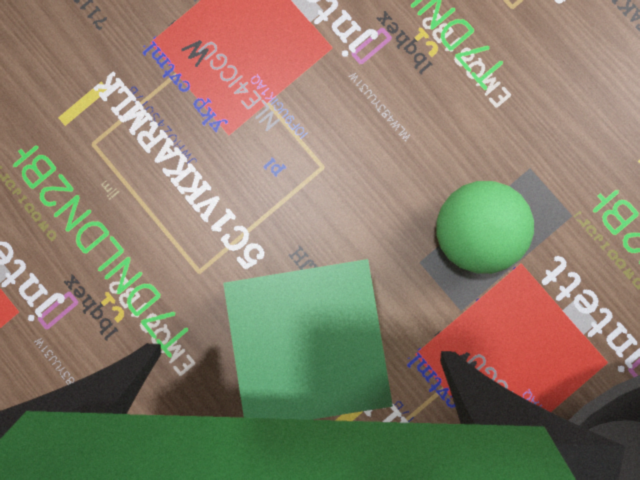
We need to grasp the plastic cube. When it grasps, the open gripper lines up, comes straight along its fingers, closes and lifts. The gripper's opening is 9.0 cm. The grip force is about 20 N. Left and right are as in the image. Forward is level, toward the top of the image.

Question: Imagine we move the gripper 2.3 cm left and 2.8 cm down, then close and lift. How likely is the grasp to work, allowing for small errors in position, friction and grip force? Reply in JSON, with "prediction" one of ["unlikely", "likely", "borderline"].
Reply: {"prediction": "unlikely"}

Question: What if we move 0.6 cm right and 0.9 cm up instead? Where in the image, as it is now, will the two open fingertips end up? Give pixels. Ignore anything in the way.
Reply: (170, 352) and (465, 360)

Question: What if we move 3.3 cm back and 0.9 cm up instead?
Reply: (149, 461) and (447, 471)

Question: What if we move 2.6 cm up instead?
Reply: (129, 363) and (460, 372)

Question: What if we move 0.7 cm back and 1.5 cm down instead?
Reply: (174, 361) and (431, 368)

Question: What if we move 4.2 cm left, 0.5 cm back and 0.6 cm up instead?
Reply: (22, 366) and (309, 374)

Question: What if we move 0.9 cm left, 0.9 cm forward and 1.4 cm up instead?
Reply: (115, 323) and (418, 331)

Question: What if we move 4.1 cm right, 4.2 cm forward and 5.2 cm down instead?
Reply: (297, 229) and (511, 233)
